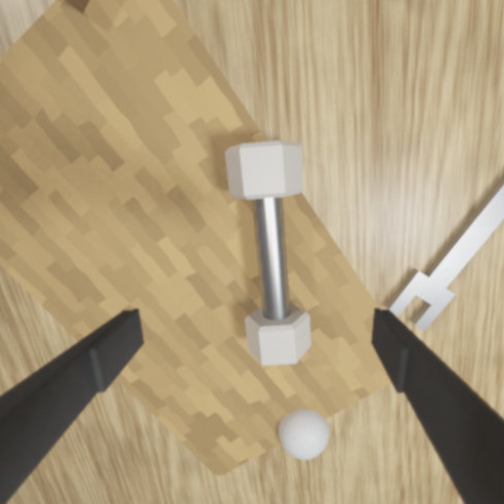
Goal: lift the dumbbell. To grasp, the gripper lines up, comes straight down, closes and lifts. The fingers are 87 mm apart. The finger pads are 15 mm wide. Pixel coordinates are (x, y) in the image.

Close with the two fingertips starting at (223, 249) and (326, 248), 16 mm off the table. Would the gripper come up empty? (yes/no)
no
